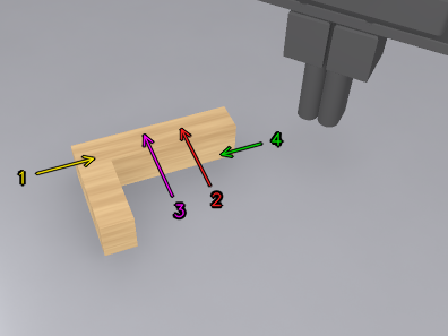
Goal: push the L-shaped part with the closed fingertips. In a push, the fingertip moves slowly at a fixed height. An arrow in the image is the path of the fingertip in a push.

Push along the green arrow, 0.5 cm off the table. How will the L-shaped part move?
It slides along with almost no turn.
